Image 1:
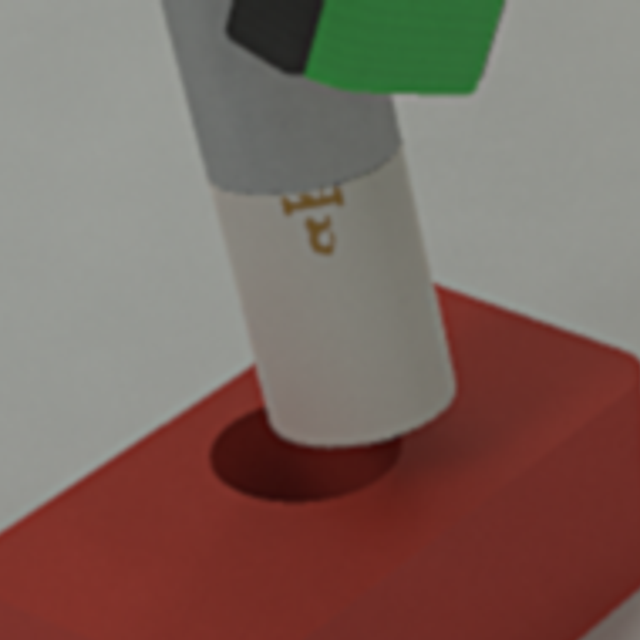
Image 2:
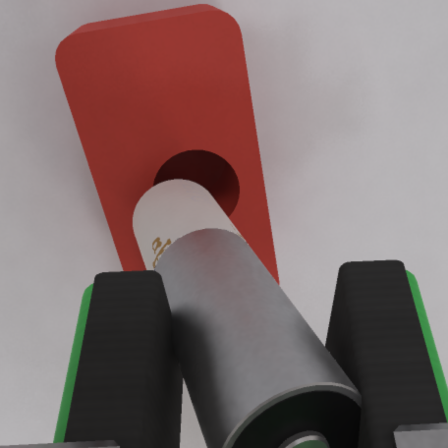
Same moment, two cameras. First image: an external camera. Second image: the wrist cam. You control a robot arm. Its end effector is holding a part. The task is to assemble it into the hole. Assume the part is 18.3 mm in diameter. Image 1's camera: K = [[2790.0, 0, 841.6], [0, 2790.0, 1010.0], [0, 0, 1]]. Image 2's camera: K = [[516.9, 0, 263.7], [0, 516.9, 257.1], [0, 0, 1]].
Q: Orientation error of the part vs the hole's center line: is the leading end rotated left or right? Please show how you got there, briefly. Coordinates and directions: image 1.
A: Leading end at (364, 405)
30 mm back along its center line: (292, 105)
If it were straight, that would be at (326, 117)
The difference has a component of 32.4 px left
At about 11.12 px/mm, that's 32.4 / 11.12 = 2.9 mm
Its tail end leans asin(2.9 / 30) = 6° that way, so its leading end points right
Final answer: right

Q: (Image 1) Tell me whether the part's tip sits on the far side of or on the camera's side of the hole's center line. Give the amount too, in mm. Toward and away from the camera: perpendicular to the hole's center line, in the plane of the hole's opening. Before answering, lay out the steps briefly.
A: Image 1: leading end at (364, 405), hole at (306, 449)
Image 2: leading end at (176, 219), hole at (196, 192)
Let g be the gap along the axis, d the offset away from image 1's camera, and s the offset to the right in image 1
s ≈ 6.2 mm
In image 1 it looks 3.5 mm out along the axis: 0.85 g + 0.53 d - 0.01 s = 3.5
In image 2 it looks -5.6 mm across the axis (right is positive): 0.7 d - 0.72 s = -5.6
Solving: g = 5.2 mm, d = -1.6 mm
Final answer: 1.6 mm to the camera's side

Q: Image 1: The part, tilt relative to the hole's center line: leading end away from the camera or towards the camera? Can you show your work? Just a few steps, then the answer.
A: Leading end at (364, 405)
30 mm back along its center line: (292, 105)
If it were straight, that would be at (326, 117)
The difference has a component of 19.0 px away from the camera
At about 5.04 px/mm, that's 19.0 / 5.04 = 3.8 mm
Its tail end leans asin(3.8 / 30) = 7° that way, so its leading end points towards the camera
Final answer: towards

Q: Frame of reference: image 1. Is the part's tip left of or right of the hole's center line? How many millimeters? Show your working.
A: Leading end at (364, 405), hole at (306, 449)
Gap along the axis ≈ 5.3 mm
Pushed straight in, it lands at (370, 451)
Its miss has a component of 62.8 px right
Scale that way ≈ 10.18 px/mm
Offset = 62.8 / 10.18 = 6.2 mm
Final answer: 6.2 mm right

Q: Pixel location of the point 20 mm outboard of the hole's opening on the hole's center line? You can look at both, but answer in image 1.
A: (279, 267)

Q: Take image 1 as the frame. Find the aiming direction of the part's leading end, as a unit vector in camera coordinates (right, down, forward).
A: [0.11, 0.78, 0.61]

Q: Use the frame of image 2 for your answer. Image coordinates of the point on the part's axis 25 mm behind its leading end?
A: (206, 276)

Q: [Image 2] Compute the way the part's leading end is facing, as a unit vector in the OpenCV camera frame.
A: [-0.35, -0.45, 0.82]

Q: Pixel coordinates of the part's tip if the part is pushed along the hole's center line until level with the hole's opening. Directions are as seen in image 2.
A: (175, 210)

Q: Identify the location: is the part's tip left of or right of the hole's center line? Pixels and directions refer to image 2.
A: left

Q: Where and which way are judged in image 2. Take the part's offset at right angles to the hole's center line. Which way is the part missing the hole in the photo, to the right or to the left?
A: It's missing it to the left.

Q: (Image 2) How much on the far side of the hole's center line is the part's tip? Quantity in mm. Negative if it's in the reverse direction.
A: 3.5
